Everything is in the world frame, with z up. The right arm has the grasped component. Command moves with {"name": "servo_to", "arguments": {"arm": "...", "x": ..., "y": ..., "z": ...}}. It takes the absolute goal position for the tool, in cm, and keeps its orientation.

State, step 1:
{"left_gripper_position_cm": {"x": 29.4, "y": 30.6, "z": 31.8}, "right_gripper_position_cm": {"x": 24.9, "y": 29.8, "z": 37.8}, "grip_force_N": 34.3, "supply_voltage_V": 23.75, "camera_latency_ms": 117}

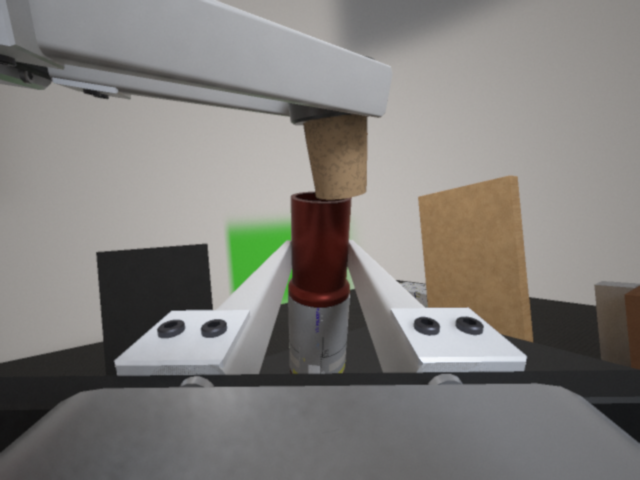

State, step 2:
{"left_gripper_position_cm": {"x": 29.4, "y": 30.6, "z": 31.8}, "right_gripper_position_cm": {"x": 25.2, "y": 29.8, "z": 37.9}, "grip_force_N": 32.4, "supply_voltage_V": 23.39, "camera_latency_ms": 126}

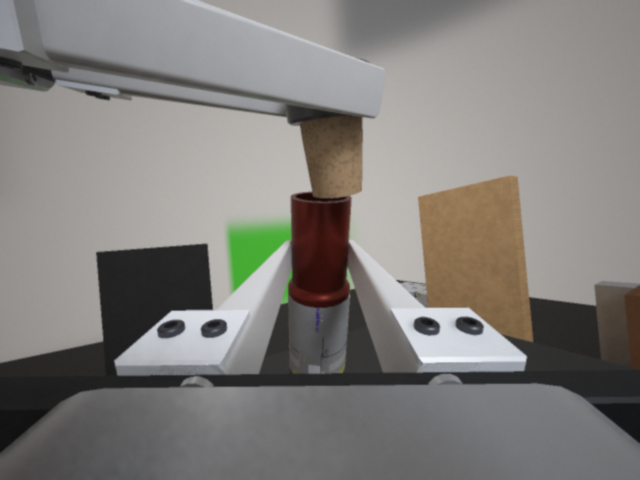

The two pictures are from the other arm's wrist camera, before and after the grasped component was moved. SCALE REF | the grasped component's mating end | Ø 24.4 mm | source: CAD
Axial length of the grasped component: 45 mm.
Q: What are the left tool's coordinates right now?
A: {"x": 29.4, "y": 30.6, "z": 31.8}
